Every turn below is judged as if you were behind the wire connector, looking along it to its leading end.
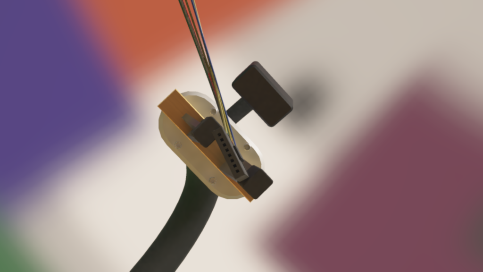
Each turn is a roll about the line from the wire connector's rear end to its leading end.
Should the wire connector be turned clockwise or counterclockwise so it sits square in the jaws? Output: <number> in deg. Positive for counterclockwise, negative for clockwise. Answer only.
-17
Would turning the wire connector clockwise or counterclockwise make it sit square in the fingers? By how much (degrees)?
clockwise, 17°
